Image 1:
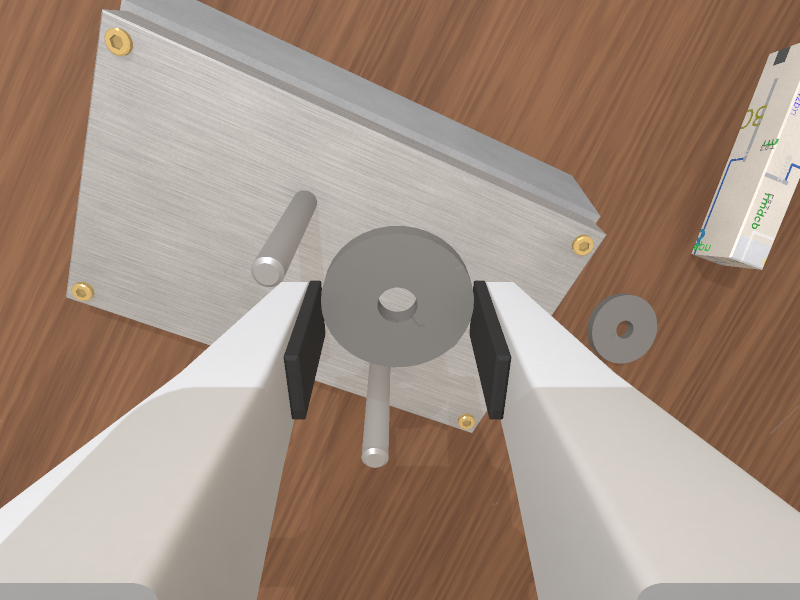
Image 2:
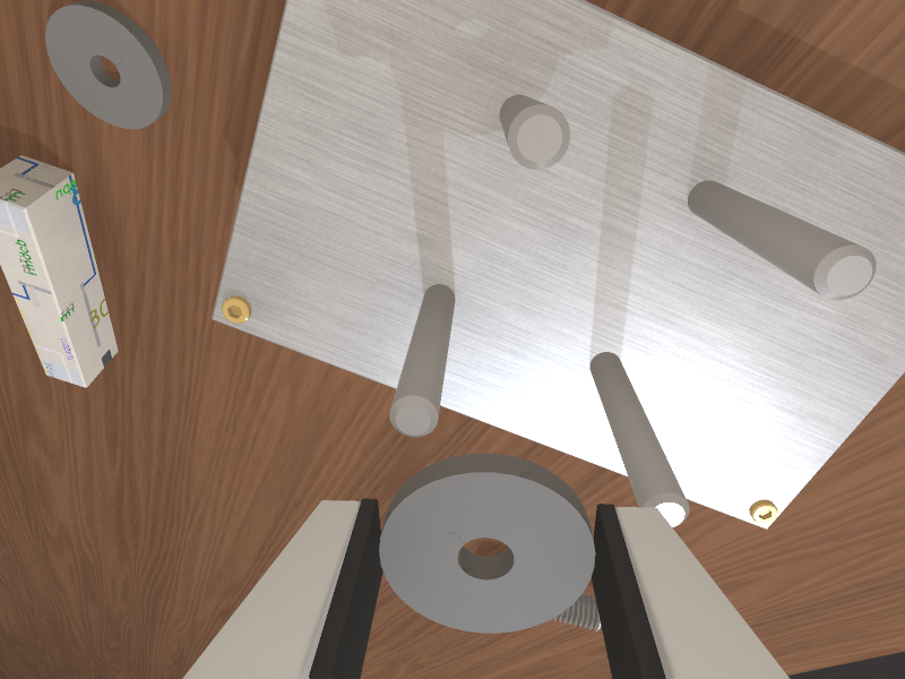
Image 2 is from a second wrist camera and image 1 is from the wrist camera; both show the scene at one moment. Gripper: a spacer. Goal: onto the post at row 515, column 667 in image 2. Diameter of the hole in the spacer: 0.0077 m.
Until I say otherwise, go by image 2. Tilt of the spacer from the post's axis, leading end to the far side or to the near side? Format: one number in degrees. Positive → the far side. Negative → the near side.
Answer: 0
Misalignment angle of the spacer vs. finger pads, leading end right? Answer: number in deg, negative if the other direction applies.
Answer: 0
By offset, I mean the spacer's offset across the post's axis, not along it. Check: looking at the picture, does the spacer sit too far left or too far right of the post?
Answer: Too far left
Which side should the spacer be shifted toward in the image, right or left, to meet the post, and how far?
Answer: Right, 26 mm
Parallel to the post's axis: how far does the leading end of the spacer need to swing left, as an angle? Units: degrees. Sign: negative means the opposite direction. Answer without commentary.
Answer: 0
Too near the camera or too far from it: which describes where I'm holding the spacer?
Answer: Too near the camera.
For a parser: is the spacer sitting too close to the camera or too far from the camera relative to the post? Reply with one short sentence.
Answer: It is too close to the camera.
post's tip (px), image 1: (266, 274)
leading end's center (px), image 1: (397, 294)
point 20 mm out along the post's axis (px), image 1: (239, 324)
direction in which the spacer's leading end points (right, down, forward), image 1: [0.00, -0.48, 0.88]
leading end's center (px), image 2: (485, 536)
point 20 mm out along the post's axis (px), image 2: (716, 634)
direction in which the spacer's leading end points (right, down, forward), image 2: [0.06, -0.42, 0.91]
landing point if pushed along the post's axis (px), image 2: (486, 504)
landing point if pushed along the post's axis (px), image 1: (397, 280)
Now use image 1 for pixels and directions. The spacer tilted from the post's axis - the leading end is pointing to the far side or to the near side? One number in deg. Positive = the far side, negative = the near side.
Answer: 0
